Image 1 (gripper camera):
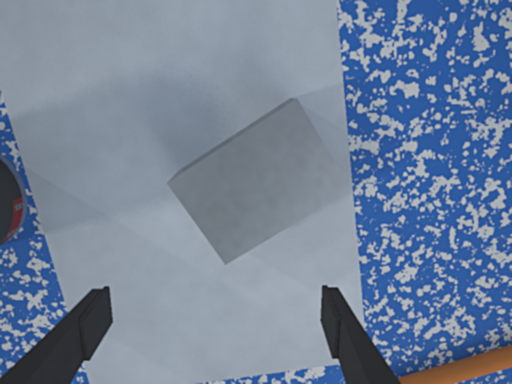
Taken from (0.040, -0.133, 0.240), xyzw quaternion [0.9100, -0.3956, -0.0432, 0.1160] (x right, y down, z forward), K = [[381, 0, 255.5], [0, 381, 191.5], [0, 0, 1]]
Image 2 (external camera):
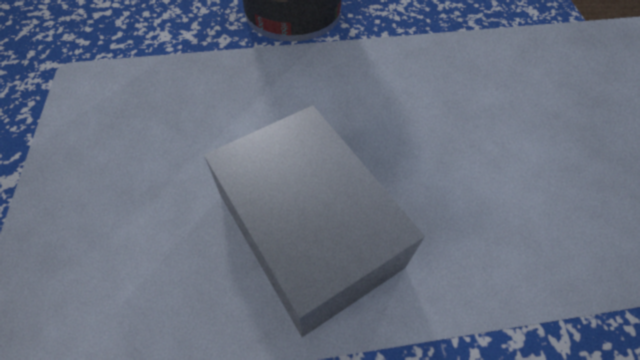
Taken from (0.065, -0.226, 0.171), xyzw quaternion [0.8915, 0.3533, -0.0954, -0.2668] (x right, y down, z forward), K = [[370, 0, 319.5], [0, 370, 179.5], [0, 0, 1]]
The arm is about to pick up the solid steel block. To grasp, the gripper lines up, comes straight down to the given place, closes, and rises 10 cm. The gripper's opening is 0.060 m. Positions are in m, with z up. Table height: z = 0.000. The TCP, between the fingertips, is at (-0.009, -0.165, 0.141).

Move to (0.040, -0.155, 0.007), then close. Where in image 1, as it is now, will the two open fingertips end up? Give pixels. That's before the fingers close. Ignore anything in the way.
(227, 122) and (327, 122)

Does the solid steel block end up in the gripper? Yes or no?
No

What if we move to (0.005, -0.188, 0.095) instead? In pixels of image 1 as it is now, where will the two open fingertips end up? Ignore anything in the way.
(218, 256) and (365, 255)

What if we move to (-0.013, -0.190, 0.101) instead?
(192, 295) and (340, 294)

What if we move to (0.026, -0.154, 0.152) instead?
(151, 204) and (400, 203)
